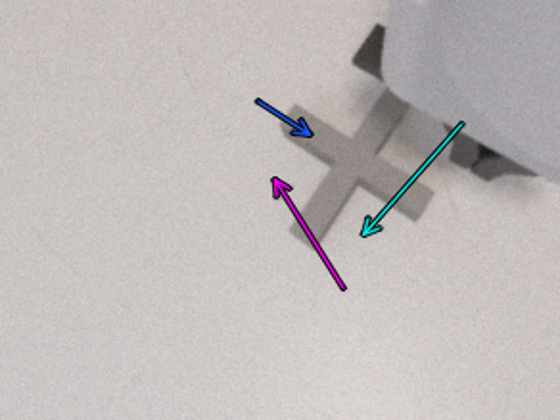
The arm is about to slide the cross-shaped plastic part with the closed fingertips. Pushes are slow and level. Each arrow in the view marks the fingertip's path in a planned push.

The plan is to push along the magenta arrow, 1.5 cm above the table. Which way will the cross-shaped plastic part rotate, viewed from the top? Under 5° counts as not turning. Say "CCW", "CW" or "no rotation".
CW
